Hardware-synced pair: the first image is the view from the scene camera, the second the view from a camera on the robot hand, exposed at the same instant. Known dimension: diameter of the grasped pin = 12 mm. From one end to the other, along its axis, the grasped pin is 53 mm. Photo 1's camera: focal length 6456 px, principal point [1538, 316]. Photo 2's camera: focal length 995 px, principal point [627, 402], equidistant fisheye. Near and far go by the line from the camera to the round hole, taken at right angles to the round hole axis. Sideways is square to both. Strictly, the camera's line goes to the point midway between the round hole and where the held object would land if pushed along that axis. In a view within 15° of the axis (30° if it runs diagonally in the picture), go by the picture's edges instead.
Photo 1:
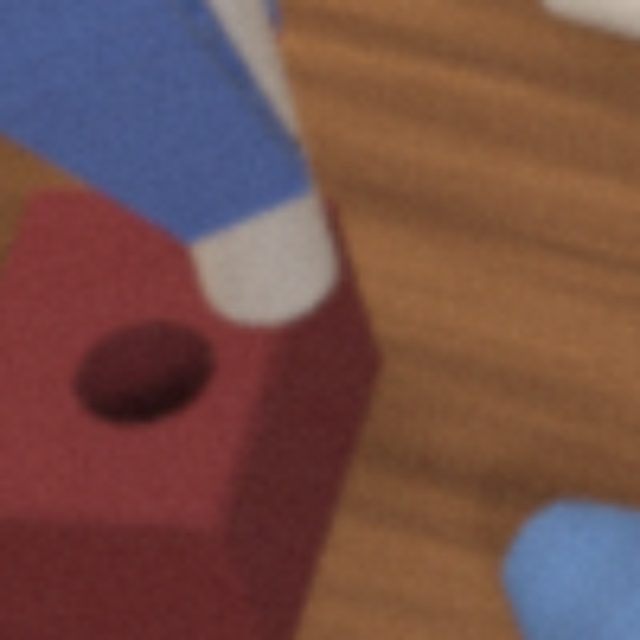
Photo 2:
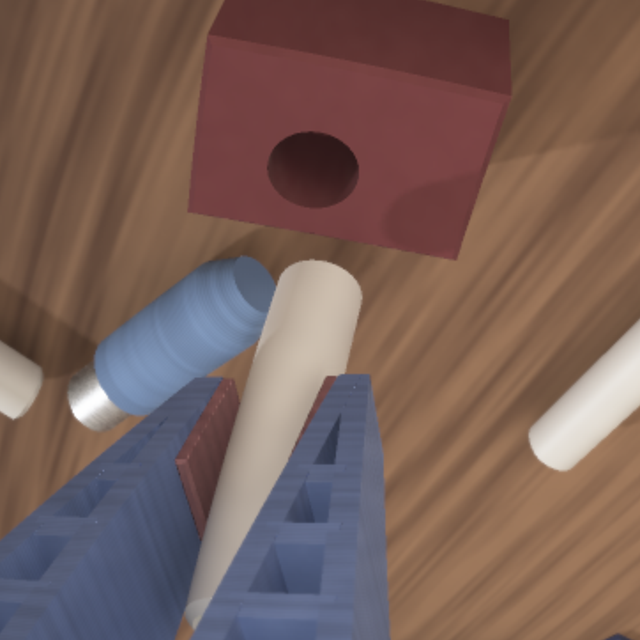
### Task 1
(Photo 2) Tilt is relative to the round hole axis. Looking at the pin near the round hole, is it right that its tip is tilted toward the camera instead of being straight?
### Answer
Yes
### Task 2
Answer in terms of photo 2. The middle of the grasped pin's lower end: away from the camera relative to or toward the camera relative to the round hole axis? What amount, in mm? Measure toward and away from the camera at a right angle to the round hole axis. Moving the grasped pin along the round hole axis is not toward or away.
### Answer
Away, 12.9 mm
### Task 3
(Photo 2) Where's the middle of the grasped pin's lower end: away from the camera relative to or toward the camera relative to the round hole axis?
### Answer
Away
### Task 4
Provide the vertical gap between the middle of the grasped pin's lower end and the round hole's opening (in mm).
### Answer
8.7 mm
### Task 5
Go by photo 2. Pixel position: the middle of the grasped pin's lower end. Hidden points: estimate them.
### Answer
[321, 286]
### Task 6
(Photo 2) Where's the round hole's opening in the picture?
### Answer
[313, 170]
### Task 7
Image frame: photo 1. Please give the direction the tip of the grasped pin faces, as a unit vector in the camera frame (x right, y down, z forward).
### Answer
[0.02, 0.61, 0.80]
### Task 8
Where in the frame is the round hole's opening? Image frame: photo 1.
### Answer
[144, 373]
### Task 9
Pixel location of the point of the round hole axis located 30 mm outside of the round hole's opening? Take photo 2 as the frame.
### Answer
[282, 322]
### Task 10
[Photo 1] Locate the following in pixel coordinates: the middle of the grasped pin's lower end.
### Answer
[271, 278]
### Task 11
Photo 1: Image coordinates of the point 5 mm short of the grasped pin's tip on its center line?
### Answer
[261, 244]
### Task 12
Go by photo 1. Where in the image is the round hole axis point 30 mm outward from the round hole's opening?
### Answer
[65, 143]
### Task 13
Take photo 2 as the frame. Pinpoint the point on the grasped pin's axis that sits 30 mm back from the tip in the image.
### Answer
[275, 460]
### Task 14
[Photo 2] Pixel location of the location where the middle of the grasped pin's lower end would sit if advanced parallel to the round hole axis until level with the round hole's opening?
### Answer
[328, 246]
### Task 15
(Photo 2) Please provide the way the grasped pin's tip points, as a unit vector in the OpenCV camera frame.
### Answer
[-0.01, -0.77, 0.64]
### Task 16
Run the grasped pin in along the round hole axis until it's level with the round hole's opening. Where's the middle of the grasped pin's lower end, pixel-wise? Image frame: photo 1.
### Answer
[292, 343]
